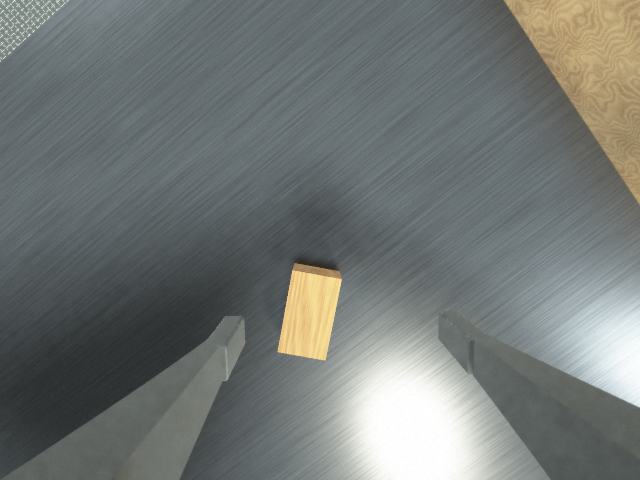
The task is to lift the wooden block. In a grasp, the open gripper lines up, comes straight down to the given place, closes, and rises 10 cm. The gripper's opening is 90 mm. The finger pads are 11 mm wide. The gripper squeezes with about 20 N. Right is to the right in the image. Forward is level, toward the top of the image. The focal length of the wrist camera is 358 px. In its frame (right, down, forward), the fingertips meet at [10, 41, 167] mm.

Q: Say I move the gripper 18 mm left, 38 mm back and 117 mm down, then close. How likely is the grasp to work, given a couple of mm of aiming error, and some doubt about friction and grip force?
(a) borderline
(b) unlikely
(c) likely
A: c

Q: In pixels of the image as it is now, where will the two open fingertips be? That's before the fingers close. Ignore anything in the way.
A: [252, 320] and [365, 318]

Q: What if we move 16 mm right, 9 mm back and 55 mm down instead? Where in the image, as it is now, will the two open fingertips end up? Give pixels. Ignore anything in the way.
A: [288, 310] and [432, 307]
